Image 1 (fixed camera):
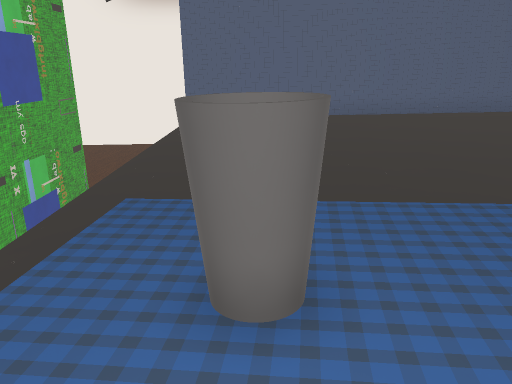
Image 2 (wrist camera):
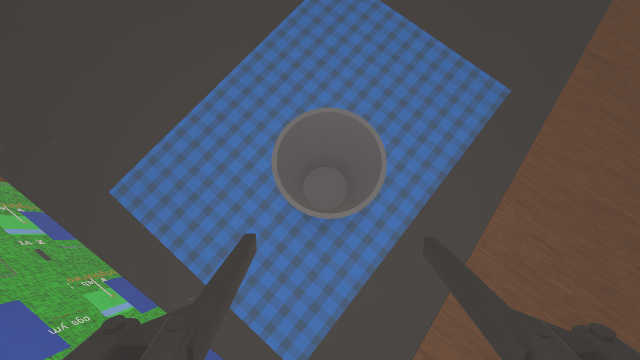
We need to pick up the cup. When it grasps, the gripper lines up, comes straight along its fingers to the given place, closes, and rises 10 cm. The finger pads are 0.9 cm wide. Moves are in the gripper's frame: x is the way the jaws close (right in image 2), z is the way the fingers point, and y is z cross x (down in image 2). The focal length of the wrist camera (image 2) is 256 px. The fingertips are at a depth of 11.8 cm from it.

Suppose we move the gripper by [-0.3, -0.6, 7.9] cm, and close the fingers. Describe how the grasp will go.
It's held firmly, and lifts cleanly.
